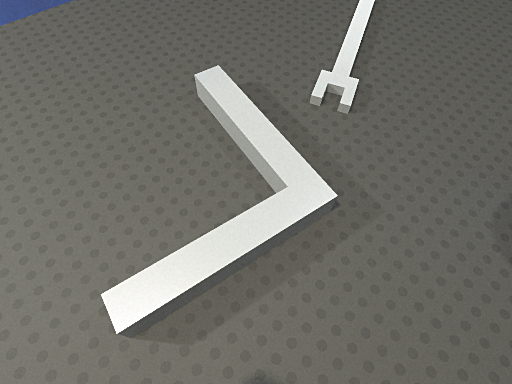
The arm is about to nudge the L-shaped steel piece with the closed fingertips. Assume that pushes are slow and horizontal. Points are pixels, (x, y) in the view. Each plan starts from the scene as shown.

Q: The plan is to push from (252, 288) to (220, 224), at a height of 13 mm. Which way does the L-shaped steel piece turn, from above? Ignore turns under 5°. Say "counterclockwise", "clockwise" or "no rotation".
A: clockwise

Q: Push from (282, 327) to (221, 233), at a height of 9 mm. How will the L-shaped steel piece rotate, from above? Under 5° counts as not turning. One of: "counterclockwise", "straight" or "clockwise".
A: clockwise

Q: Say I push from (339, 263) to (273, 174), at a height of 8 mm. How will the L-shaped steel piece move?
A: It slides, and turns counterclockwise by about 20° (seen from above).

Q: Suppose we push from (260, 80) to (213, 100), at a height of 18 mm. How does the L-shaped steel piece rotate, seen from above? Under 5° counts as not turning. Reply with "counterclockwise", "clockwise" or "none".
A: counterclockwise

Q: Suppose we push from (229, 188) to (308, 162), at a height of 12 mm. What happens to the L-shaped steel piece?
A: It slides along with almost no turn.

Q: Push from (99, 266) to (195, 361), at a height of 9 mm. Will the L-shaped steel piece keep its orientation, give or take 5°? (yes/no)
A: no

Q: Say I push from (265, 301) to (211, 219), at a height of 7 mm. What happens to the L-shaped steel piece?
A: It slides, and turns clockwise by about 15° (seen from above).

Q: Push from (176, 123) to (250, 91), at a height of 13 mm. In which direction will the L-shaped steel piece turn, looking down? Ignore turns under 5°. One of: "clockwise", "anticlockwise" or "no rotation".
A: clockwise

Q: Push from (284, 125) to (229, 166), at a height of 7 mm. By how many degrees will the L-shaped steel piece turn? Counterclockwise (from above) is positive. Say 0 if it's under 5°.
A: 14

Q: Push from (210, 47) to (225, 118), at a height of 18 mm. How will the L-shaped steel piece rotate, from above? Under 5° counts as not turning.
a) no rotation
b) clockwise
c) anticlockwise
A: a

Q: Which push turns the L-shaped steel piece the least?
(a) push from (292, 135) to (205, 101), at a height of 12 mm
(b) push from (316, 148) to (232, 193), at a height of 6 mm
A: (b)

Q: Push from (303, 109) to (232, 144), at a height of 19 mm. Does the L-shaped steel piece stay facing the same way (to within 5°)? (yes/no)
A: no
